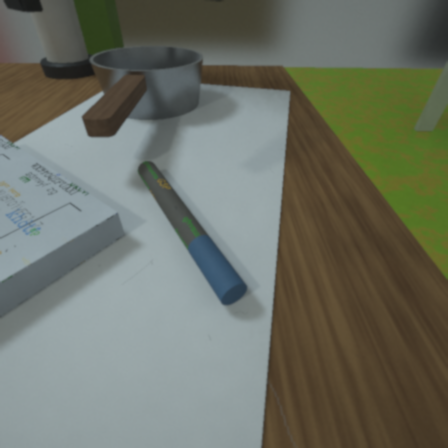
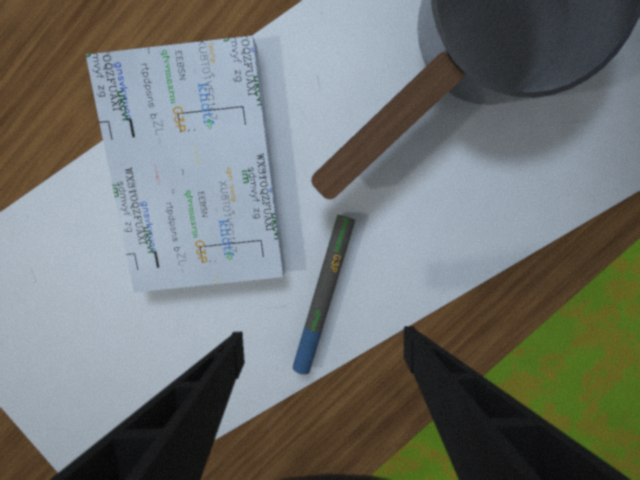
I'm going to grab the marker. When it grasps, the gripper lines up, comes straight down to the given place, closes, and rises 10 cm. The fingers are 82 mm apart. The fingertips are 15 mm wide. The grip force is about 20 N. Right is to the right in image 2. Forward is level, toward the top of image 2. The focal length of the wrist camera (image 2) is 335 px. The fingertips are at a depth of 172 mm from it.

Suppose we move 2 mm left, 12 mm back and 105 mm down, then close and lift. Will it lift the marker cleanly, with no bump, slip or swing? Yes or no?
No
